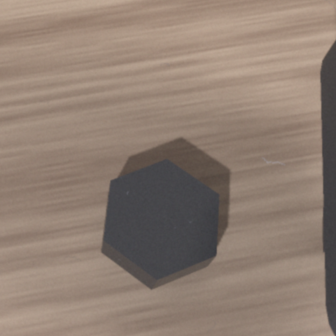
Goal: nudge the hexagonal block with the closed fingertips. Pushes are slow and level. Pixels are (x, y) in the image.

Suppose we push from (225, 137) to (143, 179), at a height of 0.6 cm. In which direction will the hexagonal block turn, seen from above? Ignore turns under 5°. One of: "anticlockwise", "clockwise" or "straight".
anticlockwise
